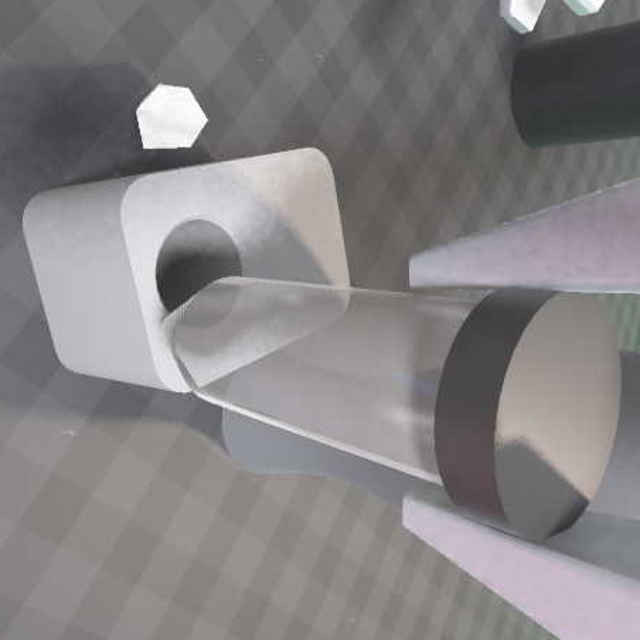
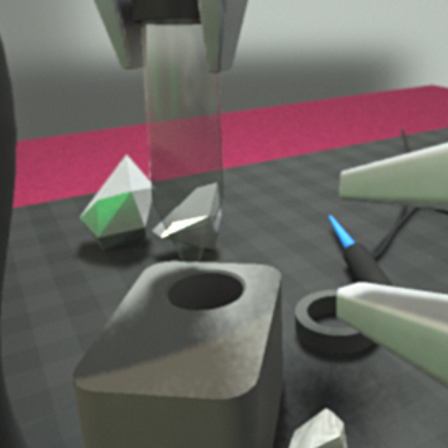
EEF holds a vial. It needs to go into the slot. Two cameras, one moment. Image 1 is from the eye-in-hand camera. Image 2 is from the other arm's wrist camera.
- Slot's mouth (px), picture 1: [204, 274]
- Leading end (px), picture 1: [174, 327]
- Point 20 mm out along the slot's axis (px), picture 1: [260, 274]
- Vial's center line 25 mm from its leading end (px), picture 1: [235, 341]
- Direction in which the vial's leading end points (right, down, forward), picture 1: [-0.68, -0.08, 0.72]
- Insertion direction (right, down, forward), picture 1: [-0.77, -0.03, 0.63]
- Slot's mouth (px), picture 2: [205, 288]
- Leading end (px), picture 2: [191, 260]
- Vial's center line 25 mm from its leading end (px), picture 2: [188, 197]
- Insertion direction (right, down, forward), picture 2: [0.02, 0.95, 0.30]
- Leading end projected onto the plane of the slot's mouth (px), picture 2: [191, 268]
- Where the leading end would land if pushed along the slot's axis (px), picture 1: [165, 326]
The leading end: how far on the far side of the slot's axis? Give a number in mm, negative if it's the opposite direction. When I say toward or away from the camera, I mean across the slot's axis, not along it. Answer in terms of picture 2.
16.6
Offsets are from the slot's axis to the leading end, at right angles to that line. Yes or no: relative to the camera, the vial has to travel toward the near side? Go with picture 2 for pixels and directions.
Yes
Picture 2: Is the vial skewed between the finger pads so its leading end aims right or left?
Right
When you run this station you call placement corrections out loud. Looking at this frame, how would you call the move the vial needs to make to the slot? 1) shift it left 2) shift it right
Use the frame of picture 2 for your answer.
2
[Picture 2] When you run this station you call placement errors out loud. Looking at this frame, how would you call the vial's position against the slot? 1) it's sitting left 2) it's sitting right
1
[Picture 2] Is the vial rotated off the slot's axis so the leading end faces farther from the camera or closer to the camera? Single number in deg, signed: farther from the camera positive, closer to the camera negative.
-7.7
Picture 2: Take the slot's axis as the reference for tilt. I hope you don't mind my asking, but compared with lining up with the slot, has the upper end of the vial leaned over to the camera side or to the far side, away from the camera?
Far side
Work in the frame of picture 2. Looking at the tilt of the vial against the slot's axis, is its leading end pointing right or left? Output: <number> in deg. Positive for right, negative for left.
-1.3
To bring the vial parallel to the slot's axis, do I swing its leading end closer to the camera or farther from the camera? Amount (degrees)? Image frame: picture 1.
7.1° closer
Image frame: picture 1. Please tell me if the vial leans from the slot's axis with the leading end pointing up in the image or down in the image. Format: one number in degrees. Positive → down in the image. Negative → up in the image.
-3.3
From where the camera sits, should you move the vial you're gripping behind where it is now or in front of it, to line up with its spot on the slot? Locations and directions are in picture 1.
Behind
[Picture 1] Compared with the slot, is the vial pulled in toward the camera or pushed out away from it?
Pulled in
